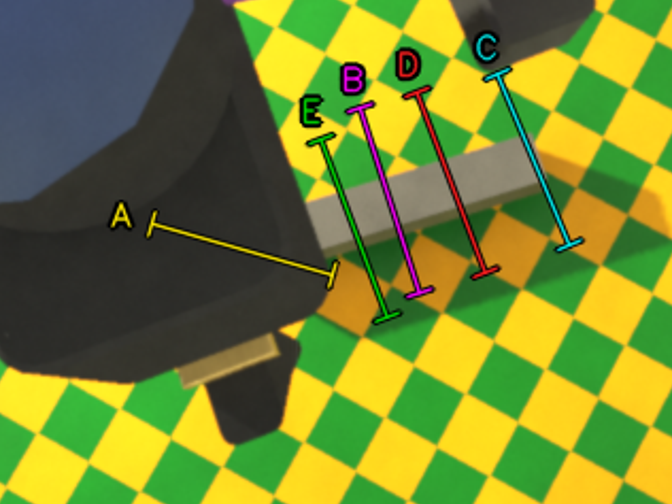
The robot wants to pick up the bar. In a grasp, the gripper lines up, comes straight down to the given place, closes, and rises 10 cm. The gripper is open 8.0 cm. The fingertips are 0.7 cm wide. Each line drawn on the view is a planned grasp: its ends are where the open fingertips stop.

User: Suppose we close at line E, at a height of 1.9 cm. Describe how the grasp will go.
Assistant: It's held firmly, and lifts cleanly.
